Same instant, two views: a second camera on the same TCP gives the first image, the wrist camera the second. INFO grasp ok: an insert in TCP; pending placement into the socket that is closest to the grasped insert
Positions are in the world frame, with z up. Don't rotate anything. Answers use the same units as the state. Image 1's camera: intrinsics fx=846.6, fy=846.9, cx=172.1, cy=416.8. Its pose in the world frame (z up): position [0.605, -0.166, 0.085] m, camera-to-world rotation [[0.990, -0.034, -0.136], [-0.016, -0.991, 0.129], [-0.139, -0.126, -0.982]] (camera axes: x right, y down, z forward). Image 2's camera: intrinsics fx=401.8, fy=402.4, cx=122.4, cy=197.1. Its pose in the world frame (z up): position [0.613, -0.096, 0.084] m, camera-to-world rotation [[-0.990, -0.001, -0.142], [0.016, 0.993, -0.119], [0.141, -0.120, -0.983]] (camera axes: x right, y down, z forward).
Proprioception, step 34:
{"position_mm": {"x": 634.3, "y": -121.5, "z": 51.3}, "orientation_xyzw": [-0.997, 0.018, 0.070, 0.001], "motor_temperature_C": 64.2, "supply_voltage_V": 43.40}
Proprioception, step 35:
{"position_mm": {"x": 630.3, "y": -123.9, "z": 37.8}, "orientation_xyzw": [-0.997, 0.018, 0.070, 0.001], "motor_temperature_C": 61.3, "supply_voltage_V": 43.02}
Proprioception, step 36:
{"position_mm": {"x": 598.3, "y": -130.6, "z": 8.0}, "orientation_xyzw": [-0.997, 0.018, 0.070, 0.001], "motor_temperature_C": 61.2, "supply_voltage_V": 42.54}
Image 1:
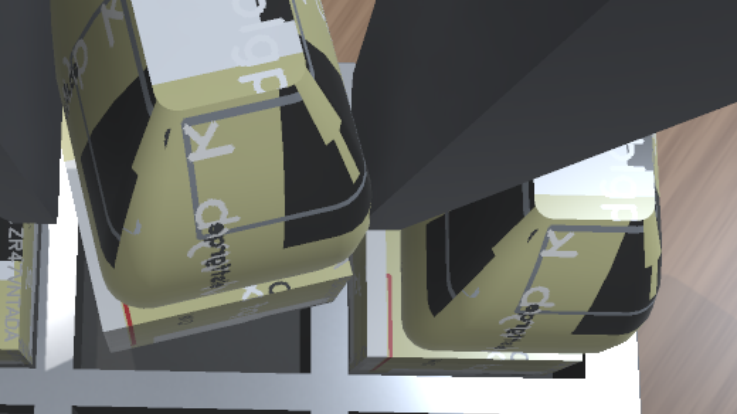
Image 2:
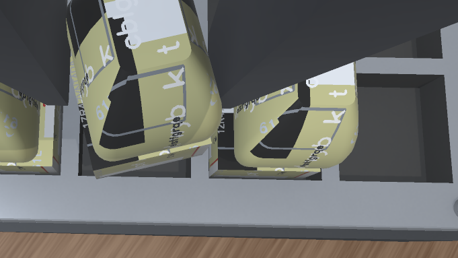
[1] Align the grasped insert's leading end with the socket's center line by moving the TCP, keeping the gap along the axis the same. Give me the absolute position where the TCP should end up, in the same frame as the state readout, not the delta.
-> {"x": 598.3, "y": -132.0, "z": 8.0}
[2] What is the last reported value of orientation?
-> [-0.997, 0.018, 0.070, 0.001]
